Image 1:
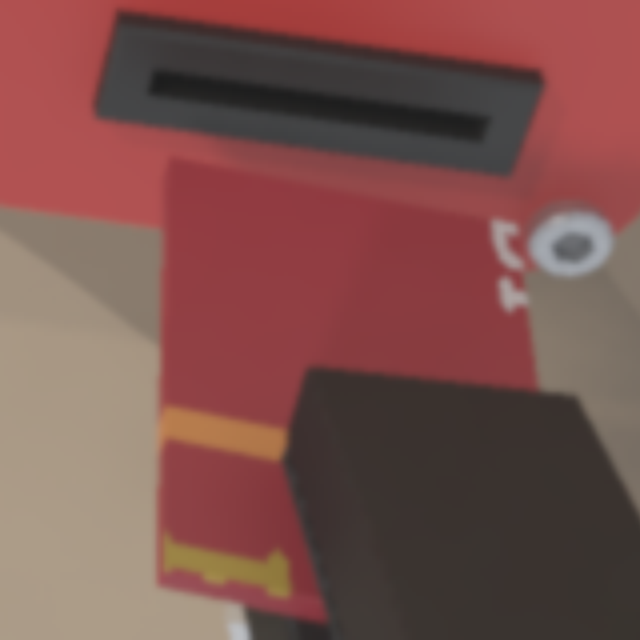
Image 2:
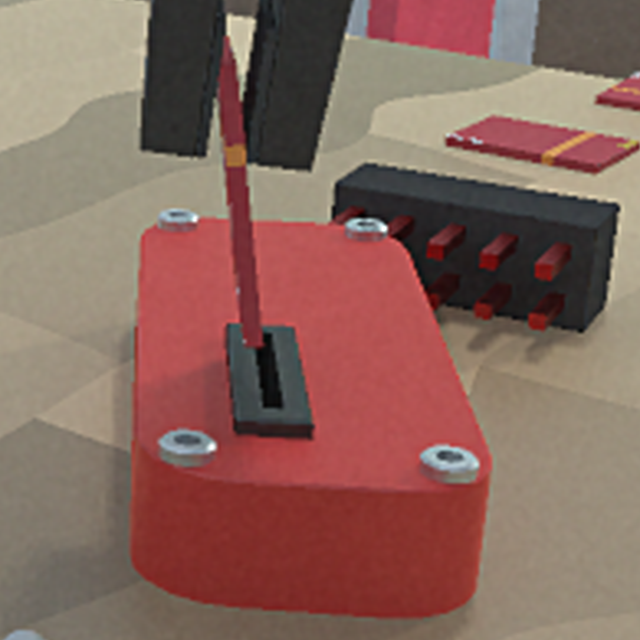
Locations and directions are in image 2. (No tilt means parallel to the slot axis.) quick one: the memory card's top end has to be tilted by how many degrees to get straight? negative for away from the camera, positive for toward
+4.0°
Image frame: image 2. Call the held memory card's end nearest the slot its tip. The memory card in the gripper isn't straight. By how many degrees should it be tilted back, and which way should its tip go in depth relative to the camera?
4.0°, tip away from the camera
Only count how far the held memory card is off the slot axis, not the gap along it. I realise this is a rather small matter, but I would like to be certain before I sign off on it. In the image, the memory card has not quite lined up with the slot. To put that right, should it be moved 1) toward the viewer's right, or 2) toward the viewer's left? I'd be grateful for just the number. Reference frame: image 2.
1
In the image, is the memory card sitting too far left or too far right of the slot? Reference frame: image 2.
Left
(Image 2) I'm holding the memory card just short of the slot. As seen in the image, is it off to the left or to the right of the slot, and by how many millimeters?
To the left, 2.6 mm
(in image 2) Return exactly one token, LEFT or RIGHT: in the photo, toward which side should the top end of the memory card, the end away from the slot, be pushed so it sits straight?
RIGHT
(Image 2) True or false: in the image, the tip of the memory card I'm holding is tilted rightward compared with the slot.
True
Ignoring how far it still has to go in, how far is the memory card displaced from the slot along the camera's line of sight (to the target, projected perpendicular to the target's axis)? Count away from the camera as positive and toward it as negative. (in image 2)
-1.2 mm
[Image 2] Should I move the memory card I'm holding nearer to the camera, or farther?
I should move it farther.
